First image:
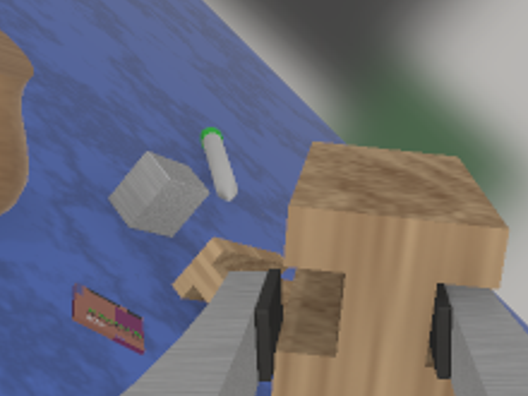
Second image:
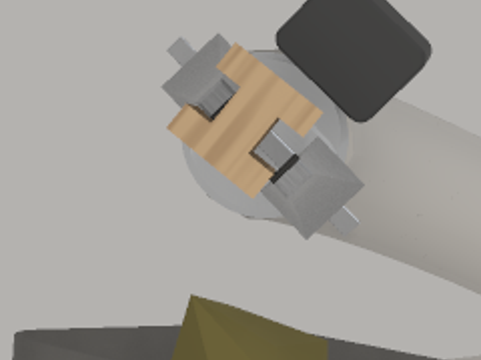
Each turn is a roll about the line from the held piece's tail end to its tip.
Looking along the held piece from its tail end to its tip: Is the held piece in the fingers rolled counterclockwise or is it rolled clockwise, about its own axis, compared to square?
Clockwise
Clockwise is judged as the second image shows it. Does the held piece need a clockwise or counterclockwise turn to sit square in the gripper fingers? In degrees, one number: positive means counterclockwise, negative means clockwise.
-7
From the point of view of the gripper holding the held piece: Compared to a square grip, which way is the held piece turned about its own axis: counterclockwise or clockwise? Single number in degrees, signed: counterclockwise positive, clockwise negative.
-7
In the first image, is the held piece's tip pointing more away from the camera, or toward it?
Away
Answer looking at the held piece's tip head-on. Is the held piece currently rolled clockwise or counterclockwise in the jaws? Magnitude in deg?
7 deg counterclockwise
